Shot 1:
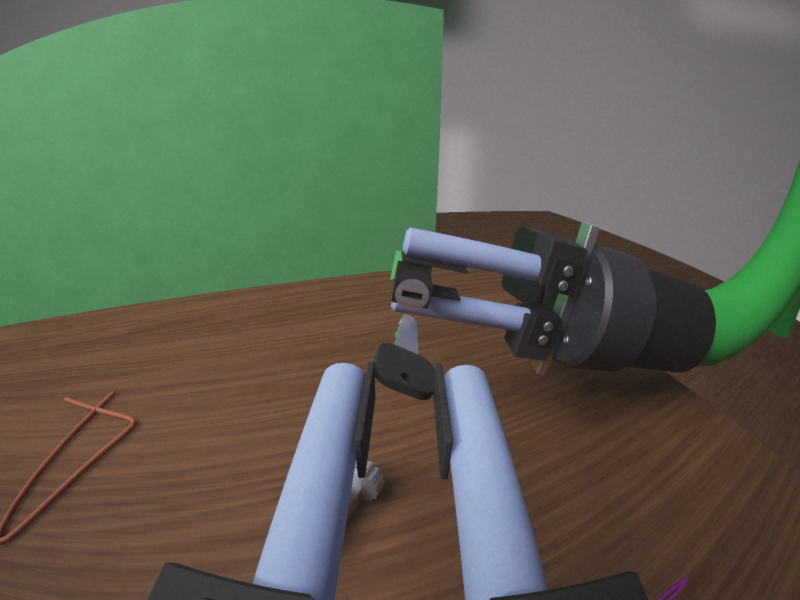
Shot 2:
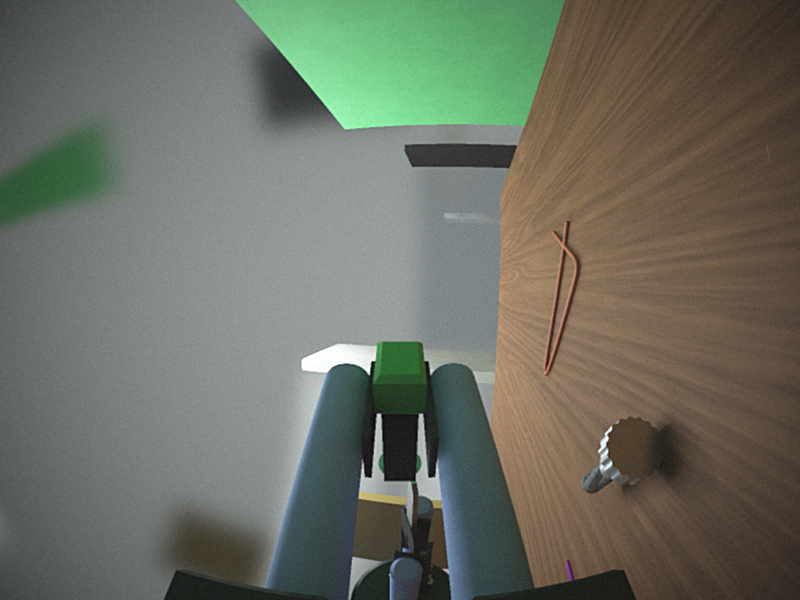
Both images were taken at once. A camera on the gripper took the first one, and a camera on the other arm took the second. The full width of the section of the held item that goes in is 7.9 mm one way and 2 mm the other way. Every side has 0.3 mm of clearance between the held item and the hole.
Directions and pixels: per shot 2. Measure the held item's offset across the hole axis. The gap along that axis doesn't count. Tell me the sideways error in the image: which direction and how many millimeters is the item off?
Right, 4.5 mm

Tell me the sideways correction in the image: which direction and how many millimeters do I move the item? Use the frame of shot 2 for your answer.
Left, 4.5 mm

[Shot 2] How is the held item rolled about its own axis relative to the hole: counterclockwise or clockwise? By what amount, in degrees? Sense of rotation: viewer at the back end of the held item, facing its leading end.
14.4° clockwise

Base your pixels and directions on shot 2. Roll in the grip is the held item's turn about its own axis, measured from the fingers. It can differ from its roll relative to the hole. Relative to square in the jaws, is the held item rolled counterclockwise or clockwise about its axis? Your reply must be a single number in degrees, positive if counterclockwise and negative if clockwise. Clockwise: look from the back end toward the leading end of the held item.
-25.2

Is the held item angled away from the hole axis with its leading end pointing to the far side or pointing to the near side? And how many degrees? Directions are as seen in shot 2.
0.0°

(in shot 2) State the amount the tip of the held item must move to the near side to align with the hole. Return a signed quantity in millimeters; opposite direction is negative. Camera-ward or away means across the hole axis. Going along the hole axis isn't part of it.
+1.4

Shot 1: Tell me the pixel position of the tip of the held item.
(406, 316)

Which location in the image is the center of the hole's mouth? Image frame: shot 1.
(412, 294)

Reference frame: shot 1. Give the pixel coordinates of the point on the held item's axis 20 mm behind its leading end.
(406, 341)

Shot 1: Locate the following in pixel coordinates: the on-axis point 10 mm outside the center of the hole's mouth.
(412, 304)

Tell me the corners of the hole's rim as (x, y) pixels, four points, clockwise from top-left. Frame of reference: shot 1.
(402, 290), (422, 294), (421, 299), (401, 295)

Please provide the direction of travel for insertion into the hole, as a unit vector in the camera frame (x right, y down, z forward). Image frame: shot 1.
[0.02, -0.38, 0.92]

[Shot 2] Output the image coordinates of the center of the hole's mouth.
(400, 462)

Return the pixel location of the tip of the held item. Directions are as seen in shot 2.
(413, 480)

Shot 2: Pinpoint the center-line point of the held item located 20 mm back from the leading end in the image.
(411, 510)

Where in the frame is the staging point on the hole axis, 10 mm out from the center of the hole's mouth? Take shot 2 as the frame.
(400, 480)

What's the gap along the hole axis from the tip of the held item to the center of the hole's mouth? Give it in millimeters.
11.8 mm

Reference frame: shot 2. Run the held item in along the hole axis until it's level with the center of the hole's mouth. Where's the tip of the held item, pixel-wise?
(413, 459)

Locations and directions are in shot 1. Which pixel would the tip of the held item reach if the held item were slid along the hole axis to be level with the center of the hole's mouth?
(406, 304)

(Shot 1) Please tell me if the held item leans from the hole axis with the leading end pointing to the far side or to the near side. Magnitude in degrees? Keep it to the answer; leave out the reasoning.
0.0°
